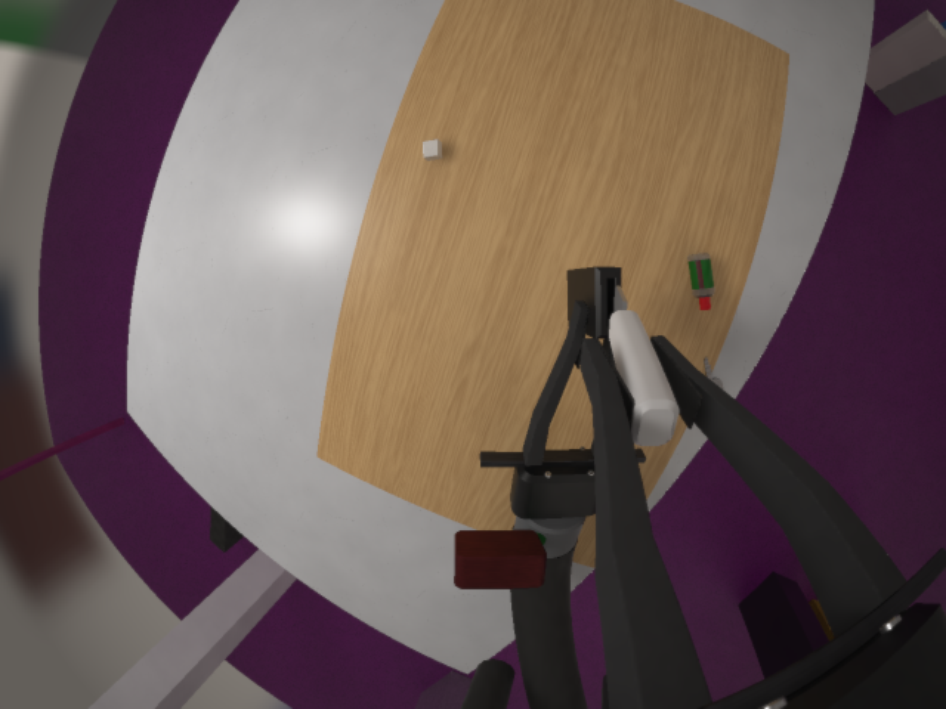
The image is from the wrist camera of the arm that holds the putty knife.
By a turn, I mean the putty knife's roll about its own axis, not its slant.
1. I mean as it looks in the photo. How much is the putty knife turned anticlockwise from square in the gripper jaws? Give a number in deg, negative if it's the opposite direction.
+3
